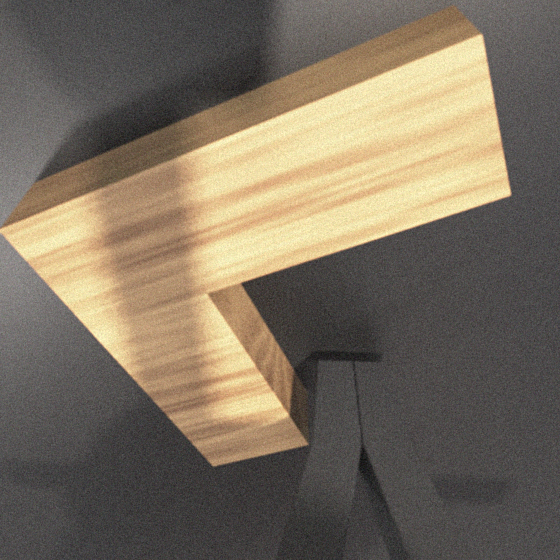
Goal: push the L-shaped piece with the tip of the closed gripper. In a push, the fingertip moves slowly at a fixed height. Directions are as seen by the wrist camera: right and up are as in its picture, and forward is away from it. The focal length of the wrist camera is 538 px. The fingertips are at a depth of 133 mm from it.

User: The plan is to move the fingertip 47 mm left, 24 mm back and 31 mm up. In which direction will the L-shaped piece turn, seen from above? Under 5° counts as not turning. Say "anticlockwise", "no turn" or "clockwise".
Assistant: clockwise
